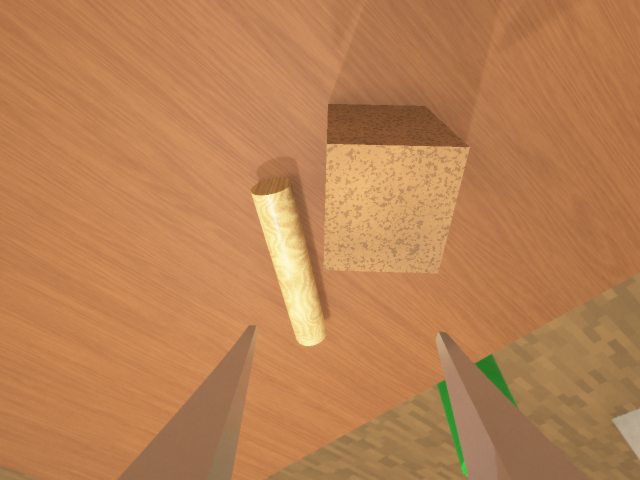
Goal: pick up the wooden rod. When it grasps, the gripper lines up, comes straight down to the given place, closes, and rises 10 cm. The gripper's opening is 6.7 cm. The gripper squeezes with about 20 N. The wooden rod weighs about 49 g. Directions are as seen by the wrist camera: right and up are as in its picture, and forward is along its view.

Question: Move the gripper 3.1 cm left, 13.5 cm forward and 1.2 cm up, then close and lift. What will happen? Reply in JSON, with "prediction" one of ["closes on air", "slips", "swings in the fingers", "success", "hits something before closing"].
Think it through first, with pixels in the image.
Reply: Open fingertips: [247, 268] and [335, 271]
Their height above the table: 1.3 cm
Way in: clear.
The fingers overlap it by 1.4 cm from their tips.
Width at the pads: 2.8 cm
Once gripped, the pads press on it about 10° from head-on.
Weight: about 49 g
Center of mass: [293, 269], 0.1 cm horizontally from the middle of where it's gripped
The pads can hold that.
Answer: {"prediction": "success"}
